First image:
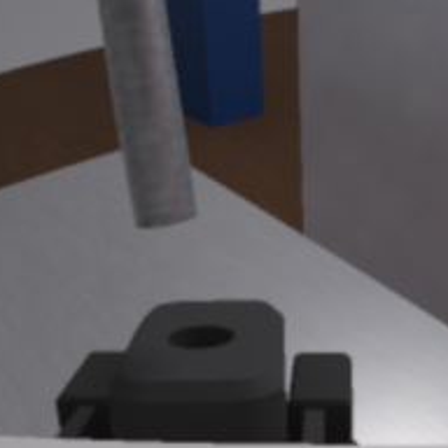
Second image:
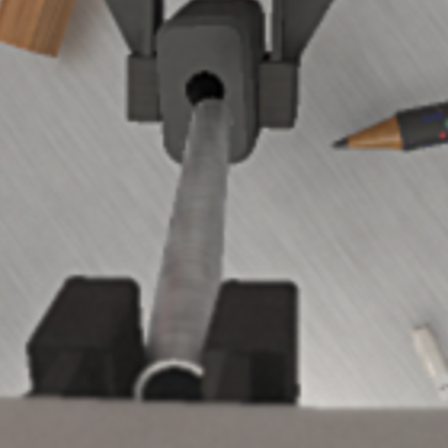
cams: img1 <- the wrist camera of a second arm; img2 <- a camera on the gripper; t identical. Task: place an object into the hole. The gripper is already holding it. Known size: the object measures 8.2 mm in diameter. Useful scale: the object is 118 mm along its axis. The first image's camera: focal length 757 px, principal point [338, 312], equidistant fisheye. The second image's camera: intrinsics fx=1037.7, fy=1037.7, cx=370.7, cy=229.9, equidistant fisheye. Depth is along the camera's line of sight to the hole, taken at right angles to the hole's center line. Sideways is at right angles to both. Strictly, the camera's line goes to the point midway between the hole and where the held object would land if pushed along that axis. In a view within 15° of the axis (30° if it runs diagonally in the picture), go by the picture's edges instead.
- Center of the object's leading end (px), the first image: [166, 219]
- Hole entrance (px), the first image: [201, 336]
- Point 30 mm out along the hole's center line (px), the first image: [189, 102]
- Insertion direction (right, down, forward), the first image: [0.00, 0.95, 0.31]
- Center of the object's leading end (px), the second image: [212, 117]
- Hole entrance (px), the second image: [205, 90]
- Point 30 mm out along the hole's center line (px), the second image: [180, 128]
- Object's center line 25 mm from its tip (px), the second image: [207, 149]
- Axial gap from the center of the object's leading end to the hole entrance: 15.1 mm
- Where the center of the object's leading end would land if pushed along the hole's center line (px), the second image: [222, 99]
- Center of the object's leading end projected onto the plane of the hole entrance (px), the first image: [174, 332]

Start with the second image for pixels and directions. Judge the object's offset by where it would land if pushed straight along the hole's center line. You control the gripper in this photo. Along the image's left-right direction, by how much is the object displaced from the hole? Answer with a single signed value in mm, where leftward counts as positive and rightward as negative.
-4.3 mm

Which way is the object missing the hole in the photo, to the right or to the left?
It's missing it to the right.

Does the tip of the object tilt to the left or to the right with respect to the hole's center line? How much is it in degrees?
4.9° left

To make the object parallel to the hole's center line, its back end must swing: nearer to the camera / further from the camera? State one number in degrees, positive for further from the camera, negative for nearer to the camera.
+5.3

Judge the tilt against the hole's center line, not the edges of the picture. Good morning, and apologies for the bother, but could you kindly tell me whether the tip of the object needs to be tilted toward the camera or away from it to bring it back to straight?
Toward
